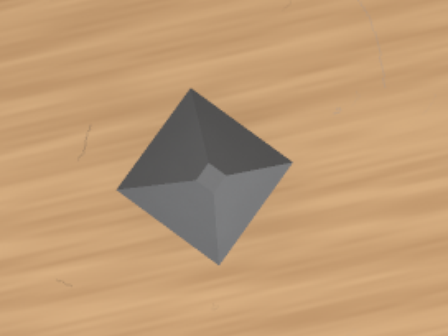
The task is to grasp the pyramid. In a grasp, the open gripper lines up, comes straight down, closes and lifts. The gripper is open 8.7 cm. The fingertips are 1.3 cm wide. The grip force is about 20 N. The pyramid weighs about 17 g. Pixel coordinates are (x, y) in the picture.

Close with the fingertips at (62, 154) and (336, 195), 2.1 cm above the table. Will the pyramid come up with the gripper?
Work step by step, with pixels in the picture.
Way in: clear.
The fingers overlap it by 0.6 cm from their tips.
They meet a corner or a slope.
That's too steep for friction to hold.
Answer: No.
